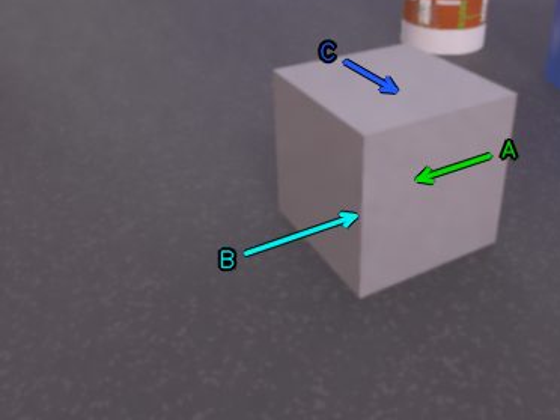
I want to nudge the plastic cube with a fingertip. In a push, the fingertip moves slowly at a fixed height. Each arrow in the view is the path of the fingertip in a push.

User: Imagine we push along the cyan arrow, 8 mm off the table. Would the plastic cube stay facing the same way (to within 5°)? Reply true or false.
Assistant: true
